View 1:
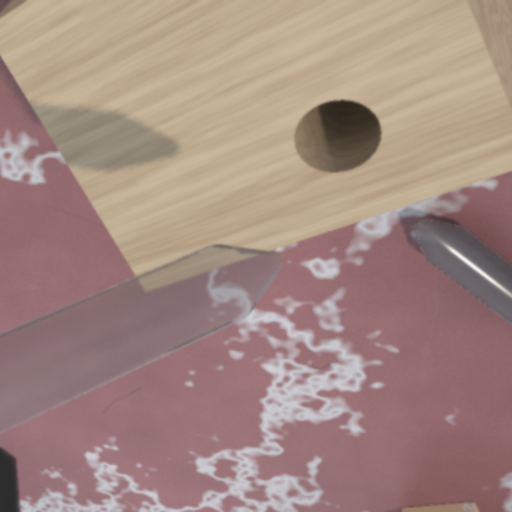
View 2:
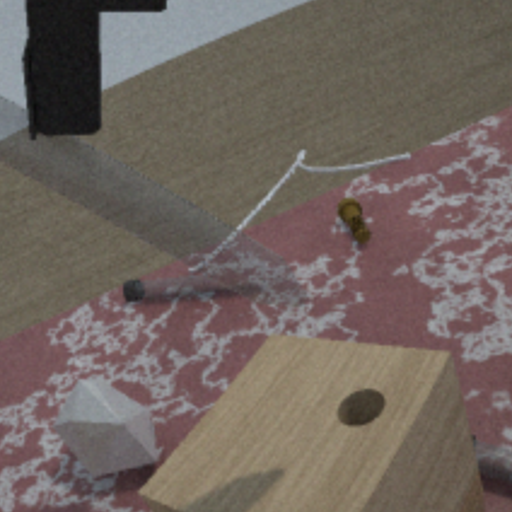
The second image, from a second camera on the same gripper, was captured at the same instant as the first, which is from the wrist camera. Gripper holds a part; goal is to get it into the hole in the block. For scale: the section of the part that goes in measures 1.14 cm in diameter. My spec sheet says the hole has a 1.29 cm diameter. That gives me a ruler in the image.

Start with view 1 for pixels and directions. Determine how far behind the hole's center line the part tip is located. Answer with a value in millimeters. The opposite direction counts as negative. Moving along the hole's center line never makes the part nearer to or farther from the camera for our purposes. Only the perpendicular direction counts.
+1.3
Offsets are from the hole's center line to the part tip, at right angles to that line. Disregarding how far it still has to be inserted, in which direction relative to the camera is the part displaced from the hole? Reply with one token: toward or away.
away
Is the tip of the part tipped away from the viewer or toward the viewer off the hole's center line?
Away
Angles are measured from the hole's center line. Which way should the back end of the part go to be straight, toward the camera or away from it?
Away from the camera, by 3°.
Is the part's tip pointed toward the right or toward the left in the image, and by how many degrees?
Toward the right, 31°
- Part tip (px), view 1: (273, 261)
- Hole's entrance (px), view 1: (336, 137)
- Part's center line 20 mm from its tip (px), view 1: (172, 306)
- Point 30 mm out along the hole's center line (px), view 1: (305, 232)
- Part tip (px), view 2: (304, 301)
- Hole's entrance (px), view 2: (360, 407)
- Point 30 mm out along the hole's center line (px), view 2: (323, 317)
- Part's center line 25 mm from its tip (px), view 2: (210, 246)
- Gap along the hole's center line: 37.1 mm
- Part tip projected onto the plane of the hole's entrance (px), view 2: (353, 415)
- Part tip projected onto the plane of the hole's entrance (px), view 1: (316, 140)
